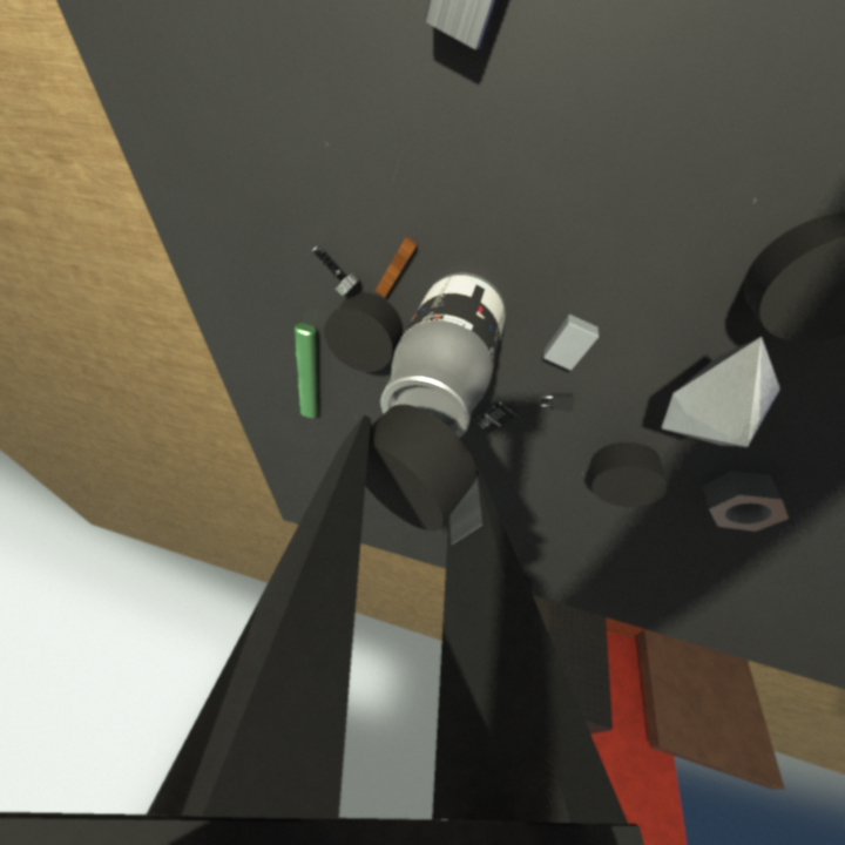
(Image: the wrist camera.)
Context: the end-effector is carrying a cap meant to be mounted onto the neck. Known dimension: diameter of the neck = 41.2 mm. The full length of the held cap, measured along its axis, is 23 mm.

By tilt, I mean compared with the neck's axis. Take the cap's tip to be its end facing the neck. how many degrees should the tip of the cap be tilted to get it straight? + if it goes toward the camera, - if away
-9°

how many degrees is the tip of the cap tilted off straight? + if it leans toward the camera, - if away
+9°

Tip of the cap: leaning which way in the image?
Right

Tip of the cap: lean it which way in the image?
Left

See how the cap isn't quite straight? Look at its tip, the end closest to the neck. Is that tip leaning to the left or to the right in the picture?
Right

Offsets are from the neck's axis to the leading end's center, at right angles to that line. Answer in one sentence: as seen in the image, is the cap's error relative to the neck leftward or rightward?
Its error is rightward.

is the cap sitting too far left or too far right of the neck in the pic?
too far right
